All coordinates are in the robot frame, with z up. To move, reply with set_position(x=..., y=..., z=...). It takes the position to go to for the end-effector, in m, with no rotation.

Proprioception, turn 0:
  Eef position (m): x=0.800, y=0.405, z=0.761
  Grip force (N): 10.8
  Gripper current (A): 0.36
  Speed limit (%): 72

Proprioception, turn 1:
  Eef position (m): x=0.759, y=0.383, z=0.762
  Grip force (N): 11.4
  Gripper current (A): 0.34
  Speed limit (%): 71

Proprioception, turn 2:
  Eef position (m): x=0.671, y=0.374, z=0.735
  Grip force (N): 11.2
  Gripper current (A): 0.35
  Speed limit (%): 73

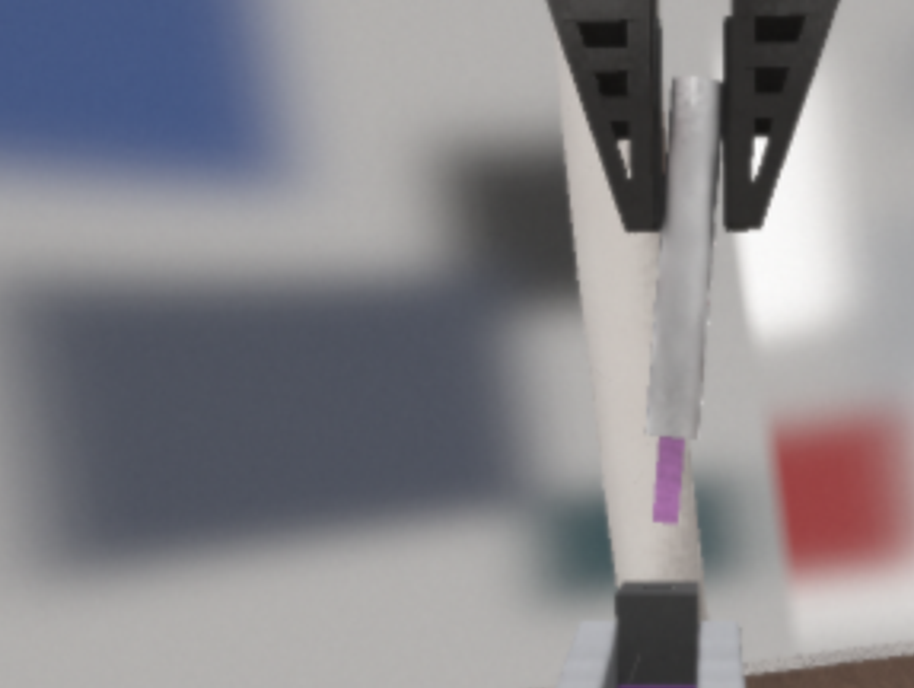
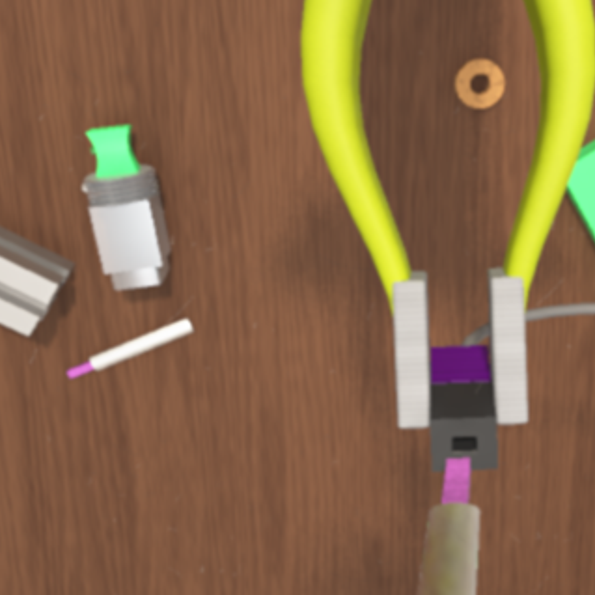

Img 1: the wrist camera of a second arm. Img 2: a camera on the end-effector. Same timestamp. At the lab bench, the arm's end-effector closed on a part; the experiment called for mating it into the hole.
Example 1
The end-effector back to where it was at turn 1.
set_position(x=0.759, y=0.383, z=0.762)
